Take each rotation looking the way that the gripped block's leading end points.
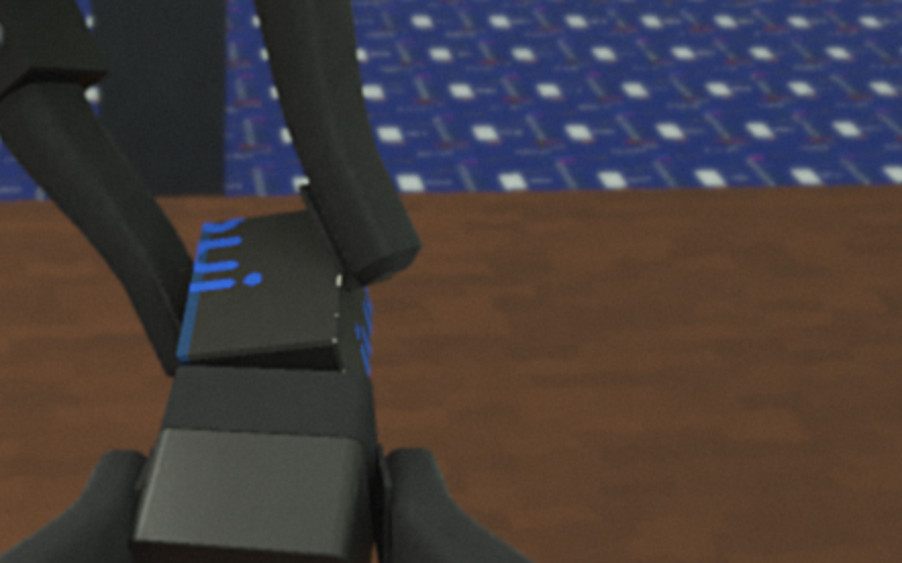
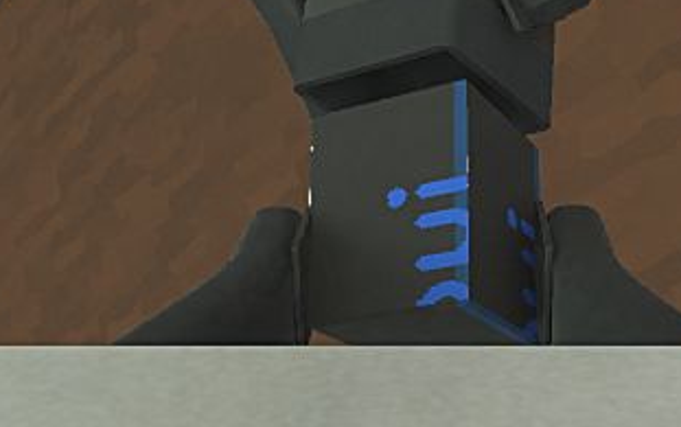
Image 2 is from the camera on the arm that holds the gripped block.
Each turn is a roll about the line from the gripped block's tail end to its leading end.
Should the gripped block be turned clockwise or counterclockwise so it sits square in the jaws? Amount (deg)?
Clockwise, 26 deg
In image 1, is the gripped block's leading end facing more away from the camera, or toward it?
Toward
